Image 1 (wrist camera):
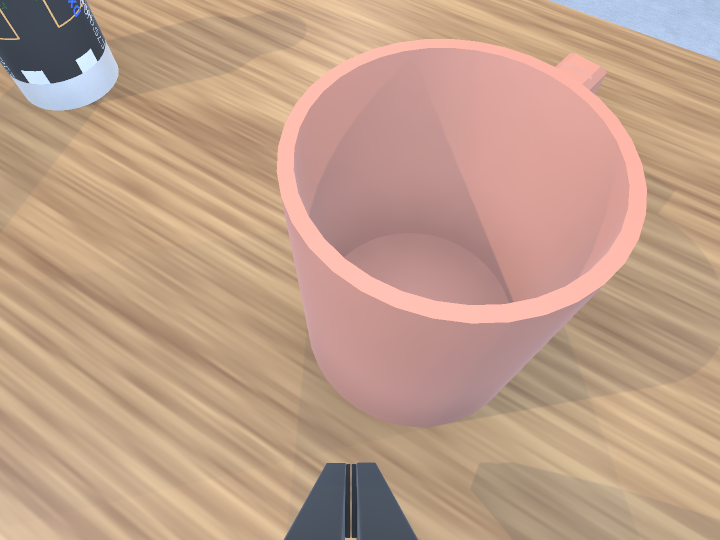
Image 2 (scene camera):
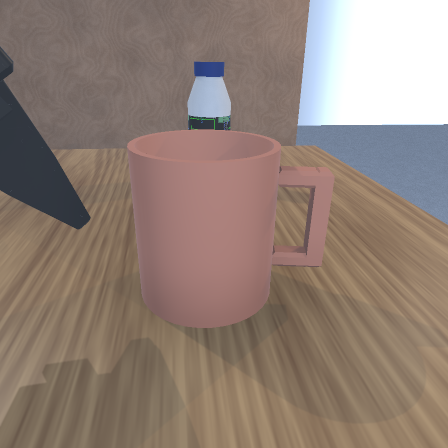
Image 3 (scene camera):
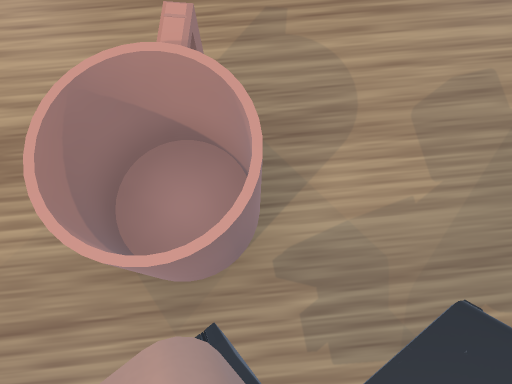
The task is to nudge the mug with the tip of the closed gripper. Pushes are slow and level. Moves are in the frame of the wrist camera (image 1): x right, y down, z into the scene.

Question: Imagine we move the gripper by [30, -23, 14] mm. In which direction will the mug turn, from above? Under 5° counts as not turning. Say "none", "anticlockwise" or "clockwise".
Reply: anticlockwise

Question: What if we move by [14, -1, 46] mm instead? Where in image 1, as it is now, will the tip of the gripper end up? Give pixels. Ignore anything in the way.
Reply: [399, 411]

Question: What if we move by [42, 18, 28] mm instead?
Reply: [509, 503]

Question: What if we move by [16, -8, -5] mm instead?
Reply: [430, 452]
